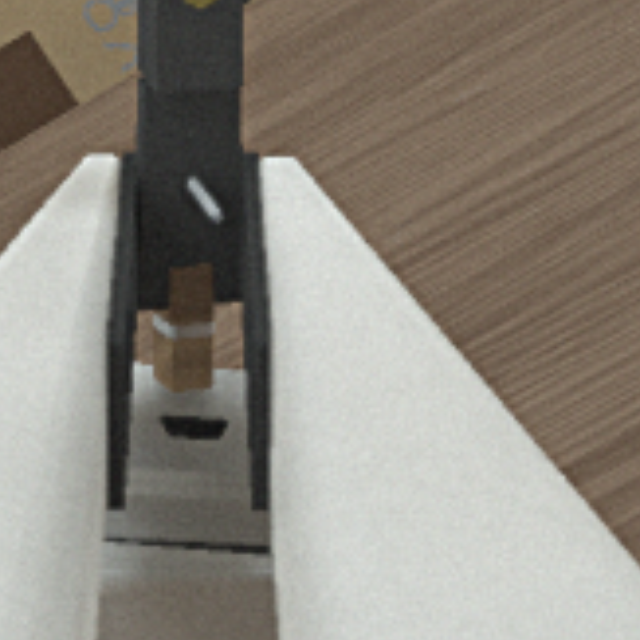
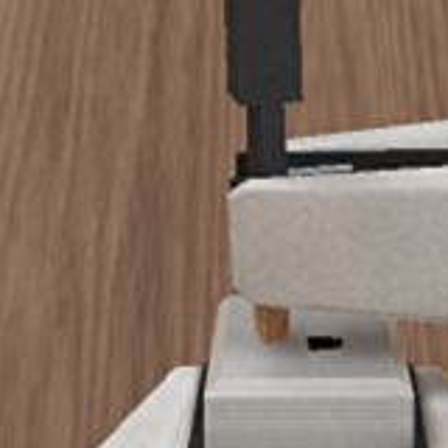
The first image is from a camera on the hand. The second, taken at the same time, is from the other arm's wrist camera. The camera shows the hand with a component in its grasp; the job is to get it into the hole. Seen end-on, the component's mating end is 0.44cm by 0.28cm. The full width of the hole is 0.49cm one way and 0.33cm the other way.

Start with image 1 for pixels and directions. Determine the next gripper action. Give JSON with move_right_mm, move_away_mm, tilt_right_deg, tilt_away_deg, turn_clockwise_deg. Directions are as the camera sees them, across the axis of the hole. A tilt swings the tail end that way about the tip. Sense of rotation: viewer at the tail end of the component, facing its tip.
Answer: {"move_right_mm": 0.8, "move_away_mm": -4.8, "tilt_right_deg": 5, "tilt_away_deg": -1, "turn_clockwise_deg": 13}
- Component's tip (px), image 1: (187, 383)
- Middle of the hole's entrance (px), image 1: (194, 427)
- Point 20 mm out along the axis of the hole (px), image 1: (220, 155)
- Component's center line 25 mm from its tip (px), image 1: (189, 43)
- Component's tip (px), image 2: (273, 334)
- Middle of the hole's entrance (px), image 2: (325, 343)
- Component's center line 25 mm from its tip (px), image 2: (263, 70)
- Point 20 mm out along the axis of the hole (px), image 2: (325, 131)
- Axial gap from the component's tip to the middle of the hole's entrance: 1.0 mm
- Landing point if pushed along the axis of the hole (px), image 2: (273, 344)
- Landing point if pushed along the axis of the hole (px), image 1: (186, 395)
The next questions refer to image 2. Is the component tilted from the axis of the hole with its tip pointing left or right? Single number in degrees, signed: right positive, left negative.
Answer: 1
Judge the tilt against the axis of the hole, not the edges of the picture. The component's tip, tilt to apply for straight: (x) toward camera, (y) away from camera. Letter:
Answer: x
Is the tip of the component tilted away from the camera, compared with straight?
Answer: Yes
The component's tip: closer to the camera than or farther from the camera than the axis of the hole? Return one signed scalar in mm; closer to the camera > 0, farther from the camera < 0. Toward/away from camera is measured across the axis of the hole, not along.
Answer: 0.4
